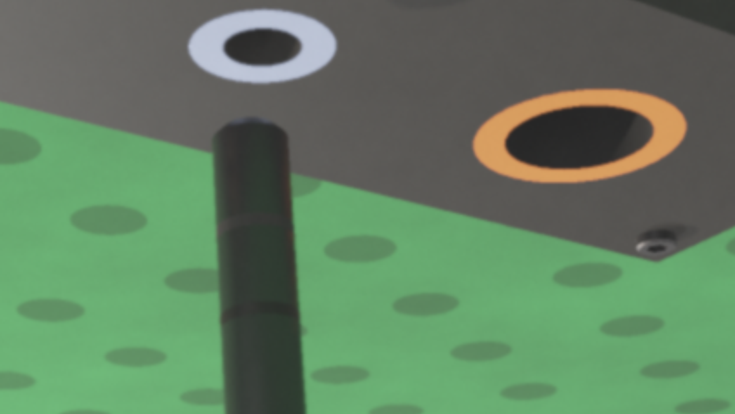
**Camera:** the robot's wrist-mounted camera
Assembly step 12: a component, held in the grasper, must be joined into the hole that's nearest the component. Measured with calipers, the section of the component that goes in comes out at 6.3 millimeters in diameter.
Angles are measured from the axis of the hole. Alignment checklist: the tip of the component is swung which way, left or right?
left
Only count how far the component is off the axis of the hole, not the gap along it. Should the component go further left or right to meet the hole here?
right
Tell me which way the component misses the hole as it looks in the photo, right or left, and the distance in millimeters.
Left, 1.2 millimeters
